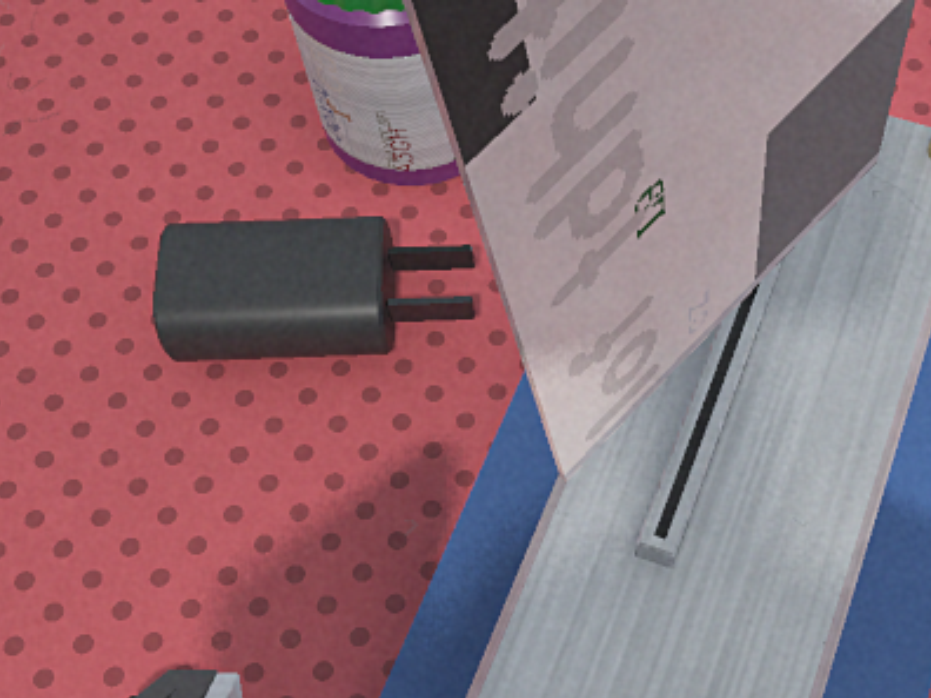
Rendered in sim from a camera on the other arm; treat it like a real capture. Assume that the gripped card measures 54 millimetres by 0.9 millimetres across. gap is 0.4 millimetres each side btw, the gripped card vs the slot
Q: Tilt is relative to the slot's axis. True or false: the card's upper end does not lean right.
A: true
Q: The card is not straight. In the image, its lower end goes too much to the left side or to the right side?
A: right
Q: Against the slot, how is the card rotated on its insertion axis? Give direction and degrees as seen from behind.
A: Clockwise 23°
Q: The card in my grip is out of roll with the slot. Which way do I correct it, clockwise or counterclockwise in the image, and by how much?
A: Counterclockwise, by 23°.
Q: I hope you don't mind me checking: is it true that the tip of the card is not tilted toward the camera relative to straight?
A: Yes
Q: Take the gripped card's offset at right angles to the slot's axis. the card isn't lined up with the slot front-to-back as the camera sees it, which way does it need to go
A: back, away from the camera
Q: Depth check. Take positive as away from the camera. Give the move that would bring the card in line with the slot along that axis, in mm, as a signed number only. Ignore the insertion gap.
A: +7.3
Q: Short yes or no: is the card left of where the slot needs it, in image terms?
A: Yes
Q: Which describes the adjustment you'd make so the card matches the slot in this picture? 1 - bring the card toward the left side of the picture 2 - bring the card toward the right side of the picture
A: 2
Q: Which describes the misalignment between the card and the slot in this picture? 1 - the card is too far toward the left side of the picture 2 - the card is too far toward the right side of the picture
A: 1
